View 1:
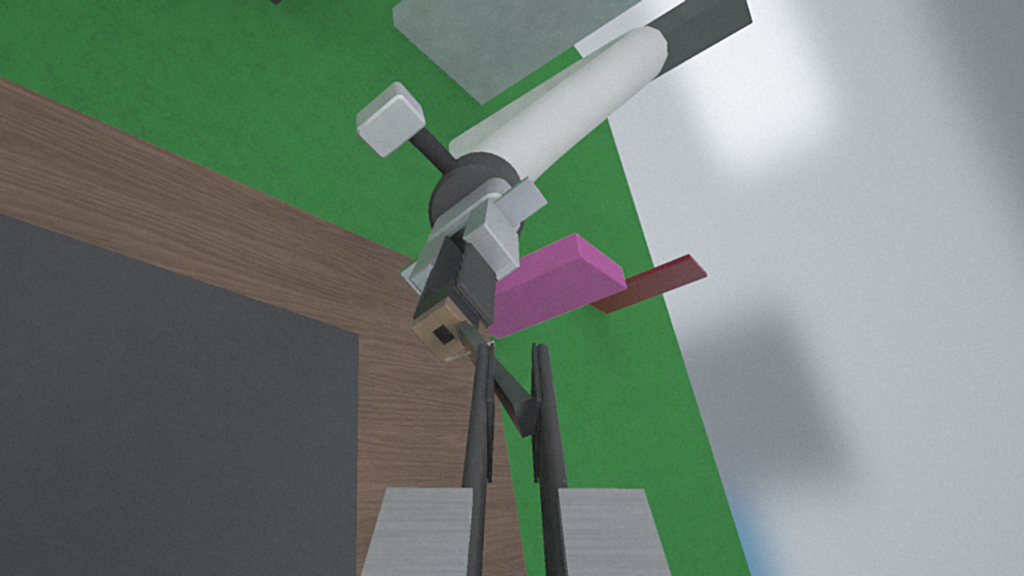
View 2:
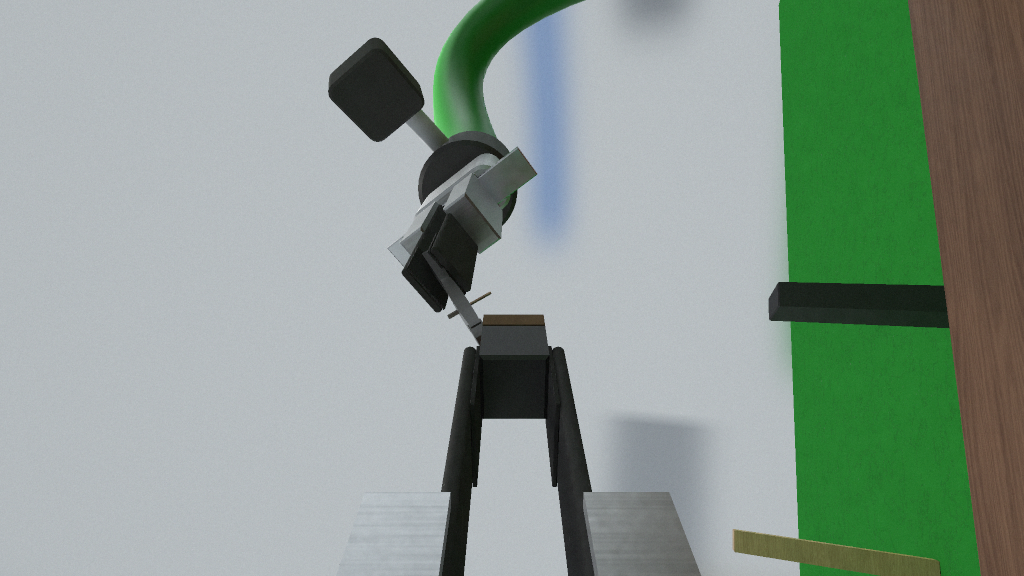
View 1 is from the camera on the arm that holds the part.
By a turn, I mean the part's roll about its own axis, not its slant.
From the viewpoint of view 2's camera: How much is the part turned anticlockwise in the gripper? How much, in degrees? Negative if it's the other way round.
-15.0
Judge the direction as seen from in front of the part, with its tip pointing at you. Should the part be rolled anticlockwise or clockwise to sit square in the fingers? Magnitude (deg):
Anticlockwise, 15.0°
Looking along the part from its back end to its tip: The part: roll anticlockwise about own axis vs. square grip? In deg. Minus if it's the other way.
15.0
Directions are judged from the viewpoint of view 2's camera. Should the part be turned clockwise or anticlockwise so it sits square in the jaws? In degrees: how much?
Anticlockwise, 15.0°
